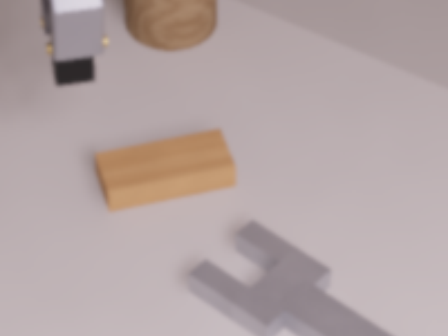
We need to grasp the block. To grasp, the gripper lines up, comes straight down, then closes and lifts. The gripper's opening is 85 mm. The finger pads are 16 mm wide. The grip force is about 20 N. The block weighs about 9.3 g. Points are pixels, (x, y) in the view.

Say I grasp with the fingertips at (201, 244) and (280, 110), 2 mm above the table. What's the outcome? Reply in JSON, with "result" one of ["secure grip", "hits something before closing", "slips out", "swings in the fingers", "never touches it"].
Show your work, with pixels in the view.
Way in: clear.
The fingers overlap it by 10 mm from their tips.
They meet a corner or a slope.
That's too steep for friction to hold.
Answer: {"result": "slips out"}
